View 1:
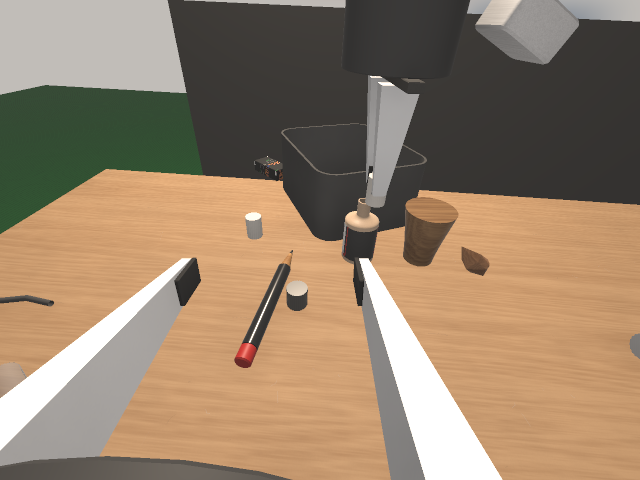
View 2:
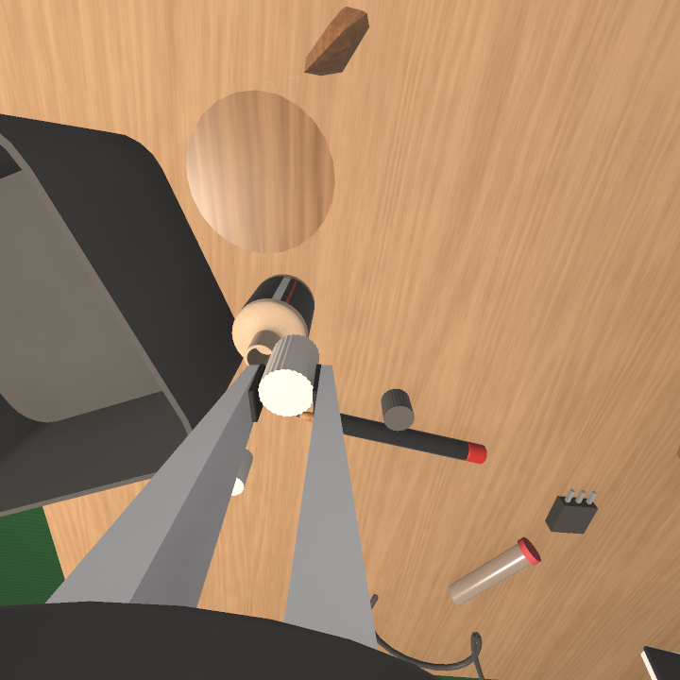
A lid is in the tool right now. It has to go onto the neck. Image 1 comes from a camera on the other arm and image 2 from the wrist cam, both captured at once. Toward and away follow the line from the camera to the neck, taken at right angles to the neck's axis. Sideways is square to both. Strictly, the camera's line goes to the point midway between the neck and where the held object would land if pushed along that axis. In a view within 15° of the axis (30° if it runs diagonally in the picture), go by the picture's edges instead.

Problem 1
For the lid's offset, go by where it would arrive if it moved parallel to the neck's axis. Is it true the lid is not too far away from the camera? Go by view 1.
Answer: Yes
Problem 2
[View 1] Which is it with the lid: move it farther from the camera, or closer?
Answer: Move it farther from the camera, 13.3 mm.
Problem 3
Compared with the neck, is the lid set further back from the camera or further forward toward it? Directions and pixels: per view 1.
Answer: Further forward
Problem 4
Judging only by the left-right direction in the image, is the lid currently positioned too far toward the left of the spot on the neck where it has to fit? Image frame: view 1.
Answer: No
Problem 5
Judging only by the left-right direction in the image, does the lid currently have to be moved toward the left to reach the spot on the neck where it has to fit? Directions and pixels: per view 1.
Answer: Yes
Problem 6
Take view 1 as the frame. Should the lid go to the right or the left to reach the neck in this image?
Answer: The left
